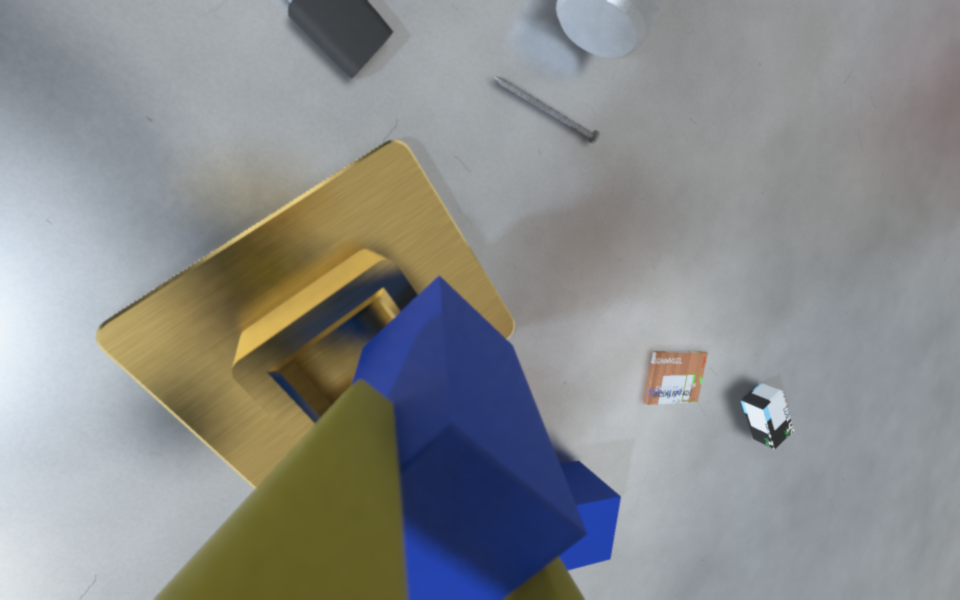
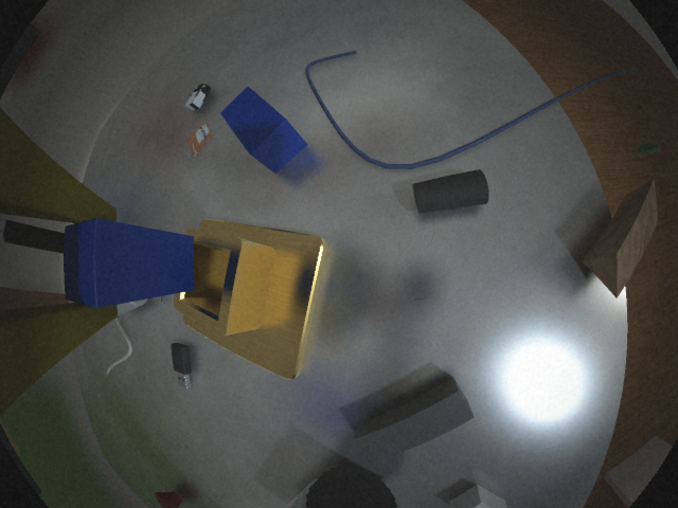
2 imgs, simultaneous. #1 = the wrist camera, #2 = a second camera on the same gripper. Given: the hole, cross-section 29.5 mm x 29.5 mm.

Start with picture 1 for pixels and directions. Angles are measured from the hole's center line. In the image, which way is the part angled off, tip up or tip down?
Tip up
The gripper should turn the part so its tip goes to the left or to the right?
So the tip goes to the left.
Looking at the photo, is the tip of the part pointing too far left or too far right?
It's pointing too far right.
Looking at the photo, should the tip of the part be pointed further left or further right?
It should be pointed further left.
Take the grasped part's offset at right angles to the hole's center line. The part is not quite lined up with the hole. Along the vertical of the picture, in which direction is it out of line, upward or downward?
Upward
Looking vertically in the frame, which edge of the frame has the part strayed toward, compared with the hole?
The top edge
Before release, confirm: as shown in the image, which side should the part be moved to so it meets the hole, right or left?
Left
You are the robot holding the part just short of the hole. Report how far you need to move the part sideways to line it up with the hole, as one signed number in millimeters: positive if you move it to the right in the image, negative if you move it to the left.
-17 mm
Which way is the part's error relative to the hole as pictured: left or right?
Right
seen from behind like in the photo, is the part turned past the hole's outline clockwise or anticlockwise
anticlockwise
